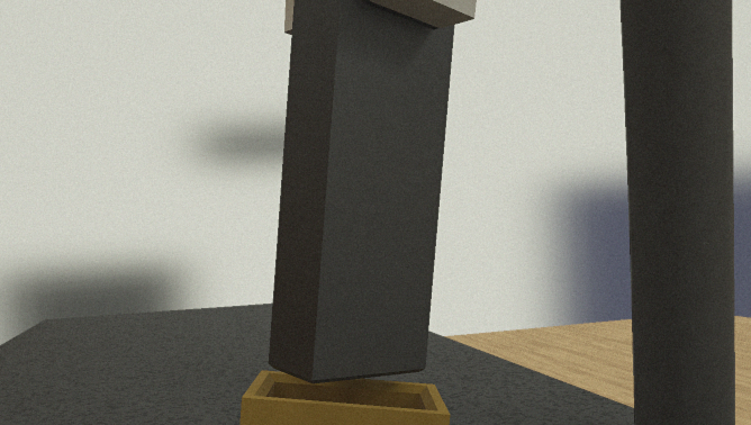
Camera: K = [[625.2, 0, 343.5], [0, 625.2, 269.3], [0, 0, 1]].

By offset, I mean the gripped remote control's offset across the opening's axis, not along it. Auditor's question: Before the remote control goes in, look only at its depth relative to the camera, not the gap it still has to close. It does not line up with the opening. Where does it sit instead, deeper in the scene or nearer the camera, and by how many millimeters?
Deeper in the scene, 3.8 mm
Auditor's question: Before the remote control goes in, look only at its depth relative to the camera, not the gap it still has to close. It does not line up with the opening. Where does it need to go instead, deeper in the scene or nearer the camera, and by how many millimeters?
Nearer the camera, 3.8 mm
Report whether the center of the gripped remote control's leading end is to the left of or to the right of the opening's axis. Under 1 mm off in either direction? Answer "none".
none
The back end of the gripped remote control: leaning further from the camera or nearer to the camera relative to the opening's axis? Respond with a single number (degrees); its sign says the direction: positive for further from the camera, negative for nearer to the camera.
0.0
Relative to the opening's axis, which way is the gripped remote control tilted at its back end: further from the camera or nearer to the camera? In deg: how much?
0.0 degrees
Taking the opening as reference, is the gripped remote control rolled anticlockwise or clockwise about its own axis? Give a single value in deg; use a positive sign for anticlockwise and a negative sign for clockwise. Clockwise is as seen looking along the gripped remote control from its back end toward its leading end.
+40.2
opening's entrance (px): (346, 390)
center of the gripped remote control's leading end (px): (348, 370)
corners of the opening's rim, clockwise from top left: (275, 374), (420, 386), (429, 408), (263, 394)
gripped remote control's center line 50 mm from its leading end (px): (365, 154)
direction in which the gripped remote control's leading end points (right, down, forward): [-0.08, 1.00, 0.06]
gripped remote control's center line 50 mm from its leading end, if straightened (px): (365, 154)
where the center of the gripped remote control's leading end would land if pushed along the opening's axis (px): (347, 386)
